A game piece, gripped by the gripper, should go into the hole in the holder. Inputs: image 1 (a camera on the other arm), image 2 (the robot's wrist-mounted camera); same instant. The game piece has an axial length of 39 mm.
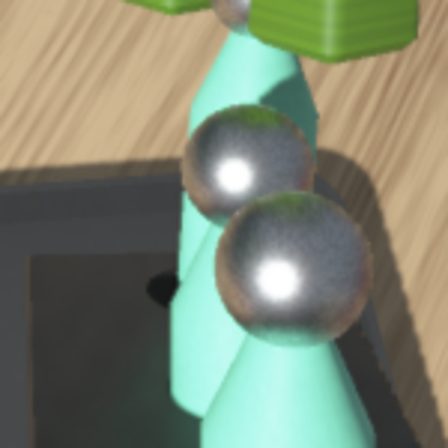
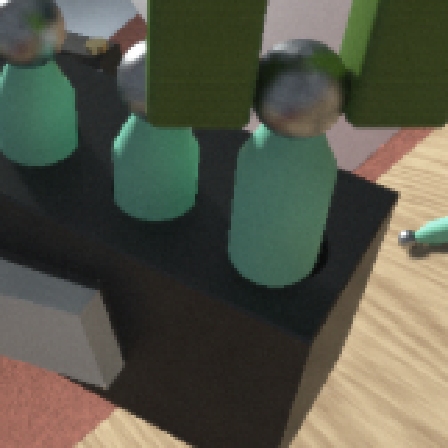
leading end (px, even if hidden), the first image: [239, 282]
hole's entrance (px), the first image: [211, 289]
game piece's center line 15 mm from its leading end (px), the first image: [251, 150]
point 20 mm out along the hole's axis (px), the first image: [214, 111]
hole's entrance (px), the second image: [283, 245]
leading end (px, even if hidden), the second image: [272, 251]
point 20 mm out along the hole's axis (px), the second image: [305, 150]
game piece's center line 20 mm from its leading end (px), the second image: [287, 162]
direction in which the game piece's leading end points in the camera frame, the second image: [0.04, 0.55, 0.83]
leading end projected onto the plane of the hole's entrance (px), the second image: [271, 256]
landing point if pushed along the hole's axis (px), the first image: [239, 291]
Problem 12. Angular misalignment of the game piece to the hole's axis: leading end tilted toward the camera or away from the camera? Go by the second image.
away
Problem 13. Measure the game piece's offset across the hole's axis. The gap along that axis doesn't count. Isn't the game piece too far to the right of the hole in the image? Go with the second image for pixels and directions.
No
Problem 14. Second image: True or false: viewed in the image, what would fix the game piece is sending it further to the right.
True
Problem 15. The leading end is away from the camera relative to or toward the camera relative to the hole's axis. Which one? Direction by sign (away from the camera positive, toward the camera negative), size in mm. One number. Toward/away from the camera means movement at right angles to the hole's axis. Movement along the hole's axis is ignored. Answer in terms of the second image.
-2.5
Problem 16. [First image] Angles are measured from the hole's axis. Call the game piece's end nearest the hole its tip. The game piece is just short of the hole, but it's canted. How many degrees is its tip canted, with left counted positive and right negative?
+3.4°
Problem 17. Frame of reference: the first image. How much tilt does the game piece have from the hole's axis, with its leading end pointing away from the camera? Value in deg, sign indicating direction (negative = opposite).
0.0
